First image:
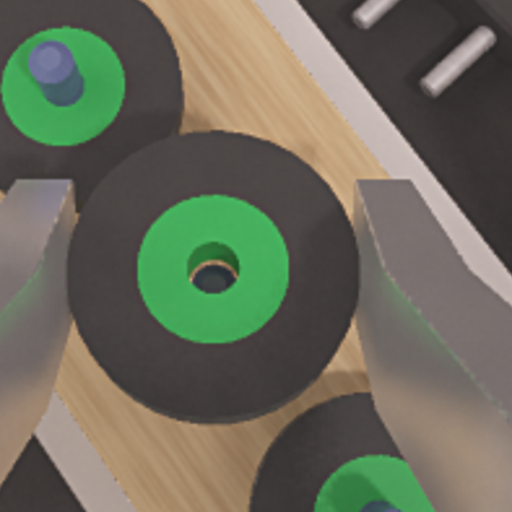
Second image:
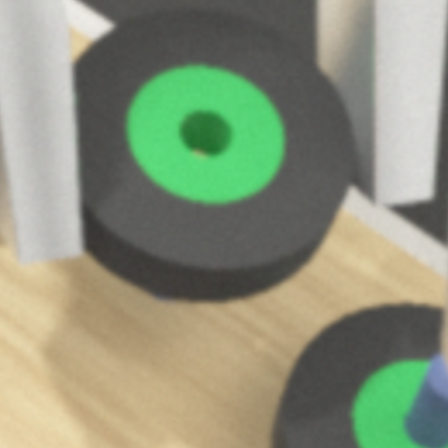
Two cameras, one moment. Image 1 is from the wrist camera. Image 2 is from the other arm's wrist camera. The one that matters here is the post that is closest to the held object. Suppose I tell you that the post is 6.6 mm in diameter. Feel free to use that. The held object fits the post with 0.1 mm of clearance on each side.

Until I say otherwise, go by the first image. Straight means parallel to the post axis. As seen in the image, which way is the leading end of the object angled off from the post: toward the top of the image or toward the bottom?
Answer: bottom
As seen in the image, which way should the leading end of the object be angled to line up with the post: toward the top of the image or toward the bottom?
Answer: top
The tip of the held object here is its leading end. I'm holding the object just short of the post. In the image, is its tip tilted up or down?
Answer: Down
